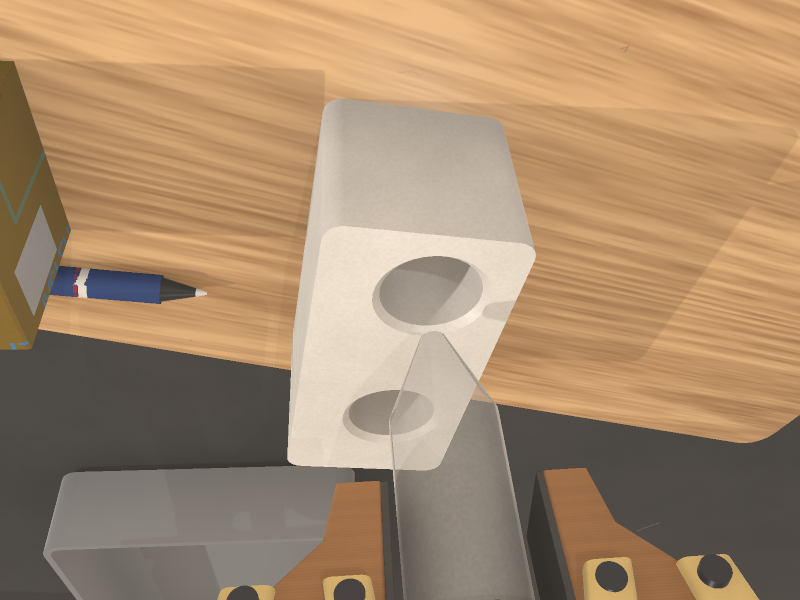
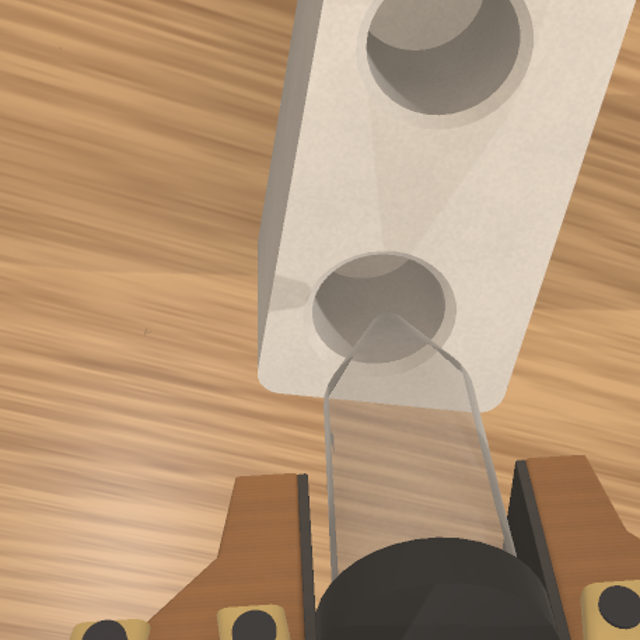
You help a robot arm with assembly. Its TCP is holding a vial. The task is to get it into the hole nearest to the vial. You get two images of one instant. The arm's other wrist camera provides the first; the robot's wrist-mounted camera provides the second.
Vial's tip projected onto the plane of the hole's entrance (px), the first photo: x=429, y=309
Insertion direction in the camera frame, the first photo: [-0.06, -0.75, 0.66]
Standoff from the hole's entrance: 8.0 mm
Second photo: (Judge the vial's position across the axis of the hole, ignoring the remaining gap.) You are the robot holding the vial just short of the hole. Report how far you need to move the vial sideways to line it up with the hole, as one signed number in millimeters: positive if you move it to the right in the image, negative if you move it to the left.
-1.0 mm
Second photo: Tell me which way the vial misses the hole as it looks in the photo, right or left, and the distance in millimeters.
Right, 1.0 millimeters
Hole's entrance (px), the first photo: x=431, y=298
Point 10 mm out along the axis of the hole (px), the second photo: x=386, y=353
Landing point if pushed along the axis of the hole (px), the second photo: x=382, y=297
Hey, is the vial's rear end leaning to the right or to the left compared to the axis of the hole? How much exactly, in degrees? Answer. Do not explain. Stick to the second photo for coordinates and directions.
Left, 1°
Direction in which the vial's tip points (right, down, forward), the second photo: [-0.03, -0.47, 0.88]
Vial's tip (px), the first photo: x=432, y=338
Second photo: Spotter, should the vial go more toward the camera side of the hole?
No
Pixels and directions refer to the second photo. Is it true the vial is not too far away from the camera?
Yes
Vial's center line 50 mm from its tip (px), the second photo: x=424, y=574
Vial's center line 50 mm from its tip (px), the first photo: x=466, y=581
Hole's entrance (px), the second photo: x=379, y=316
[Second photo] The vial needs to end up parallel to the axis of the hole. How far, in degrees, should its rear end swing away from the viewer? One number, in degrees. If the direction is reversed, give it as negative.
3
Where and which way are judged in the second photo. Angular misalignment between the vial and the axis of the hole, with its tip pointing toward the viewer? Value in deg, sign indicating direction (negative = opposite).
-3
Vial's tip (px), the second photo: x=387, y=327
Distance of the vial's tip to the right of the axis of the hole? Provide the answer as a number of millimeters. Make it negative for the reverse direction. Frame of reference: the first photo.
-0.8
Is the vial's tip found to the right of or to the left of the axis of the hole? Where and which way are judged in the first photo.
Left
